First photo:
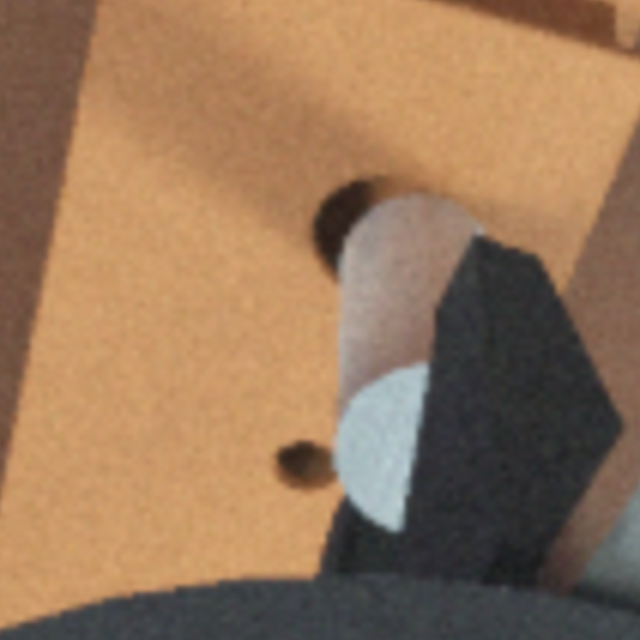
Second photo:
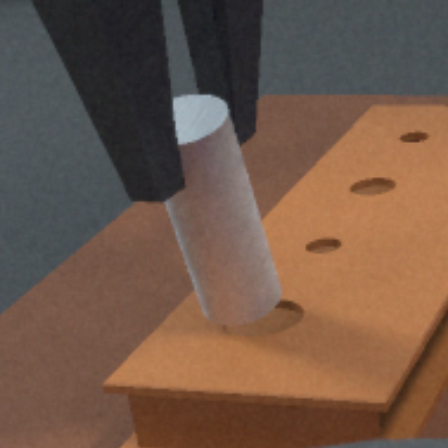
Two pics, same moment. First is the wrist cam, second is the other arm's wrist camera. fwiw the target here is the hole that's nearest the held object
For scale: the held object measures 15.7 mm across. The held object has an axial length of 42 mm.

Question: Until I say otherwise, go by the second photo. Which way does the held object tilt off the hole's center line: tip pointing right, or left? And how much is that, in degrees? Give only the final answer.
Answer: right, 6.6 deg

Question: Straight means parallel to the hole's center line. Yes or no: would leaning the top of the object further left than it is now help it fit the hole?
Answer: no

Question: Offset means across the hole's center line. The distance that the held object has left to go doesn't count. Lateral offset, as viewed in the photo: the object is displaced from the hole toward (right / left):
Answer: Left

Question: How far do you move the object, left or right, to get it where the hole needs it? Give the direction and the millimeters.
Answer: 3.5 mm right

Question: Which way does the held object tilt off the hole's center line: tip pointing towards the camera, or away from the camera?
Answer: away
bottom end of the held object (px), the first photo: (417, 266)
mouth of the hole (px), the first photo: (385, 239)
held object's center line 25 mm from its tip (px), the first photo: (424, 366)
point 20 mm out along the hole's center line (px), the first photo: (372, 358)
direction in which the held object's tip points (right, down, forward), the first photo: [-0.01, -0.41, 0.91]
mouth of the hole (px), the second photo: (263, 317)
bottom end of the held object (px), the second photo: (241, 298)
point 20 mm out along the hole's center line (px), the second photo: (248, 223)
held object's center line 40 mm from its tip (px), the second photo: (186, 128)
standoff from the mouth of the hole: 4.4 mm
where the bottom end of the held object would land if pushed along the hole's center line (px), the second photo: (245, 318)
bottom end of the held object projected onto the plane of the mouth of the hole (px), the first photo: (419, 241)
